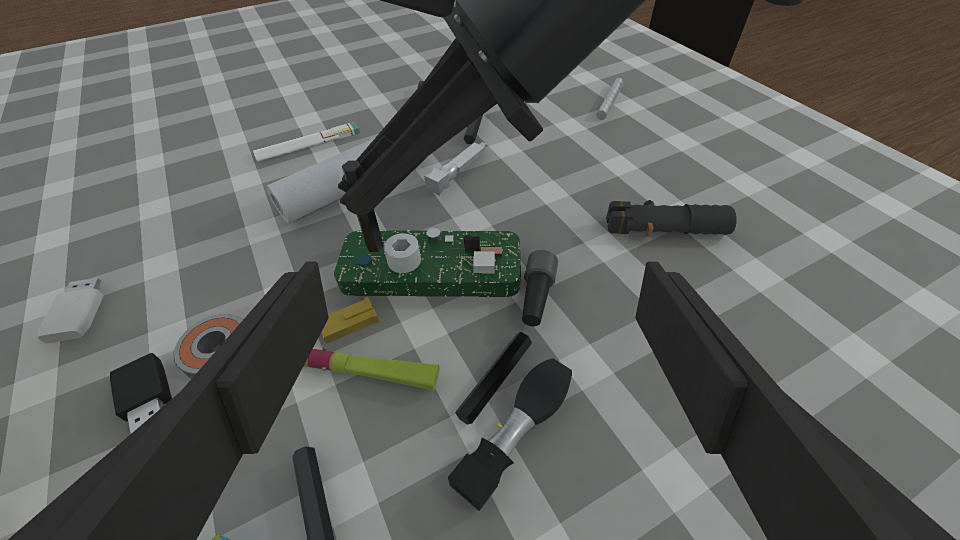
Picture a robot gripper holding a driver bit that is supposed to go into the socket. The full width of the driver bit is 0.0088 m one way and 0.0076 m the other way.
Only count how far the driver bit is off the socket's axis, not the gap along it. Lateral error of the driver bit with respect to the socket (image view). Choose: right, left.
Left
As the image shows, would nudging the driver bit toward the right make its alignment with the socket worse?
No
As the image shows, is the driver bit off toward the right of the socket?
No
